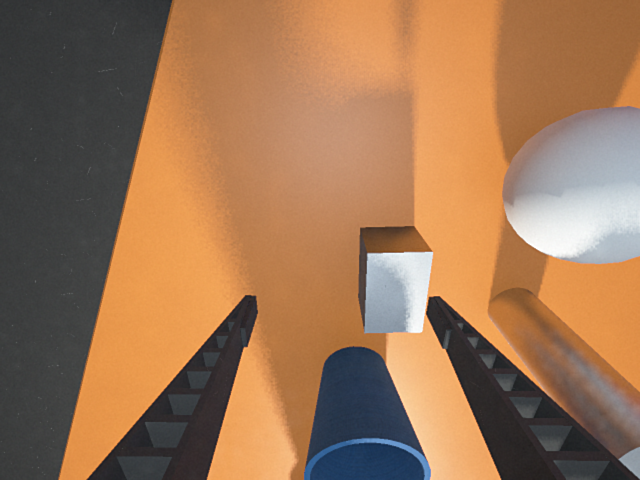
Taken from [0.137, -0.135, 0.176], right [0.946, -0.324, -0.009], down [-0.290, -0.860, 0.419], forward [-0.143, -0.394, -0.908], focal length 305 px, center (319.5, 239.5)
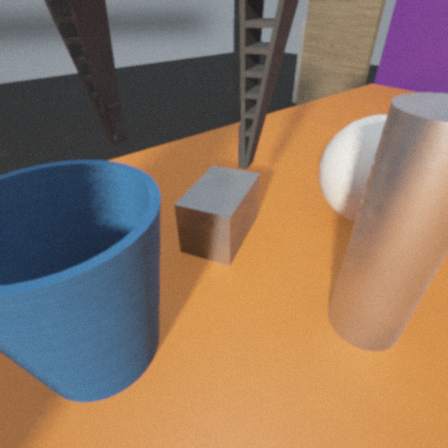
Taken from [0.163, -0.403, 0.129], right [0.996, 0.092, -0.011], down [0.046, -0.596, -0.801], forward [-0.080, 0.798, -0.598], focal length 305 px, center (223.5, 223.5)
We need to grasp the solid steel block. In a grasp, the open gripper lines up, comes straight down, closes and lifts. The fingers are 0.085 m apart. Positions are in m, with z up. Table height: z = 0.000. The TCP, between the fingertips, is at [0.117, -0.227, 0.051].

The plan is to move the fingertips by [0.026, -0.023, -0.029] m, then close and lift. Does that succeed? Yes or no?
Yes

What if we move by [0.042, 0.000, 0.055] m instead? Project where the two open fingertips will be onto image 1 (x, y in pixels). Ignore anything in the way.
[344, 375] and [613, 377]

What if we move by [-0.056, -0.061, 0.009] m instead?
[208, 419] and [354, 420]

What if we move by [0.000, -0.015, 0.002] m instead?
[268, 329] and [433, 330]

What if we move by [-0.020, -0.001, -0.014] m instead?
[230, 299] and [383, 300]

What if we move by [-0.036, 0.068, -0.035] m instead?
[155, 182] and [315, 183]

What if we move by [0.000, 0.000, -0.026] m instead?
[266, 276] and [413, 277]

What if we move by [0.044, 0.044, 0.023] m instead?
[307, 214] and [546, 215]
